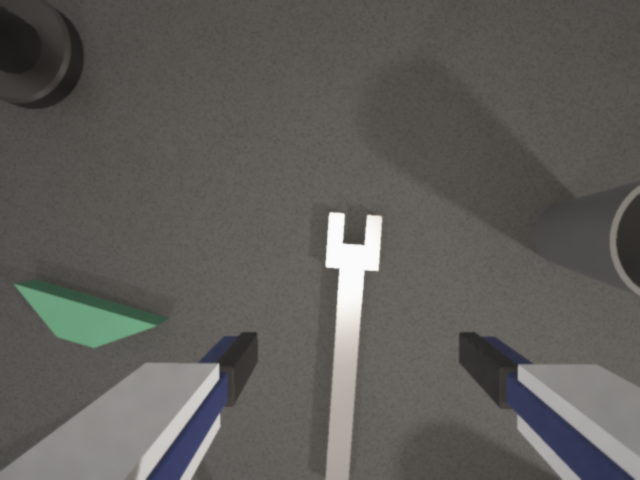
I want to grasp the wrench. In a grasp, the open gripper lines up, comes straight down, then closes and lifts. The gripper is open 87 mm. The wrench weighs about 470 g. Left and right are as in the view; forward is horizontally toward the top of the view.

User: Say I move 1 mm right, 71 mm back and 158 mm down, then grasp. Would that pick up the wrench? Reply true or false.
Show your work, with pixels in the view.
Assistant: Open fingertips: (296, 369) and (398, 369)
Their height above the table: 7 mm
Way in: clear.
The fingers overlap it by 4 mm from their tips.
Width at the pads: 19 mm
Once gripped, the pads press on it head-on.
Weight: about 470 g
Center of mass: (346, 338), 26 mm horizontally from the middle of where it's gripped
The pads can hold that.
Answer: true
